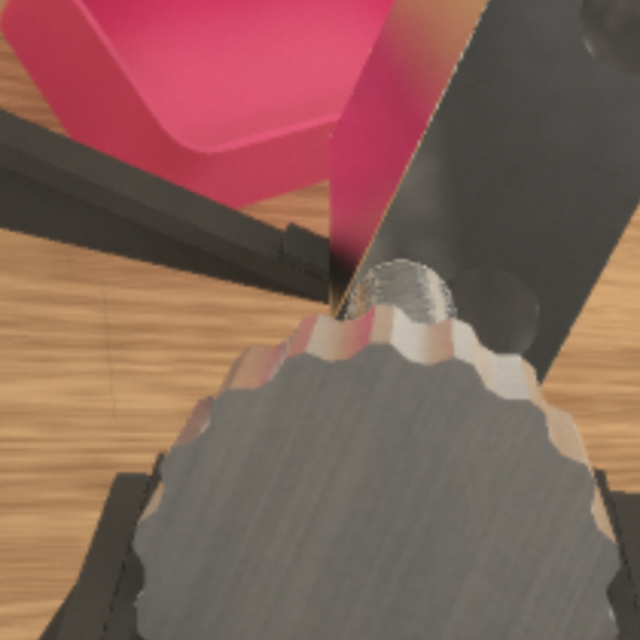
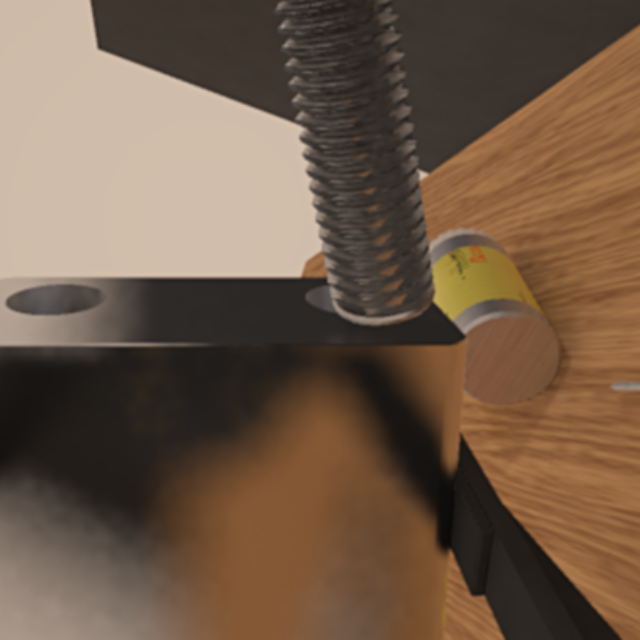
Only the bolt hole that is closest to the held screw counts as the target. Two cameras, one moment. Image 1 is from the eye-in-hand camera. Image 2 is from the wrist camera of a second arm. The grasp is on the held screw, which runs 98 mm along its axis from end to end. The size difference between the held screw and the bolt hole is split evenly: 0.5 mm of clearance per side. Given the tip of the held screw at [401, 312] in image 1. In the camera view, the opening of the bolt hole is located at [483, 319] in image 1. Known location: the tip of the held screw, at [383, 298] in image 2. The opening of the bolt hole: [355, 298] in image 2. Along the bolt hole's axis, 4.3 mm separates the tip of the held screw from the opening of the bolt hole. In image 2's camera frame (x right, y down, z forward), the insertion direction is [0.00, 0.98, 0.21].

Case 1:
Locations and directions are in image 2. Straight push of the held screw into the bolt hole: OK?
No. Swing the held screw's back end 11° to the right and 14° away from the viewer, pivoting on its tip. Shift the held screw 4.4 mm to the left and 12.3 mm away from the viewer. Then guide it straight in.
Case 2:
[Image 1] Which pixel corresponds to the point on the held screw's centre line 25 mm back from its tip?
[397, 354]
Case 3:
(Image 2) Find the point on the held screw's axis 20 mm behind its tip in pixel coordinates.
[363, 180]
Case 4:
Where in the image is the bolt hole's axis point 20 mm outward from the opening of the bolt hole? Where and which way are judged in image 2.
[360, 184]
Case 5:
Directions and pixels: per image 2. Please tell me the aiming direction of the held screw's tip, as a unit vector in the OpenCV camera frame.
[0.24, 0.89, 0.38]
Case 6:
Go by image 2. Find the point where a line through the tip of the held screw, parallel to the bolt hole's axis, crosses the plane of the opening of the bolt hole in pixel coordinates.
[382, 325]
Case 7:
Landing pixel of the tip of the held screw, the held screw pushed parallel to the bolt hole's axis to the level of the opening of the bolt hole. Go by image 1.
[400, 297]
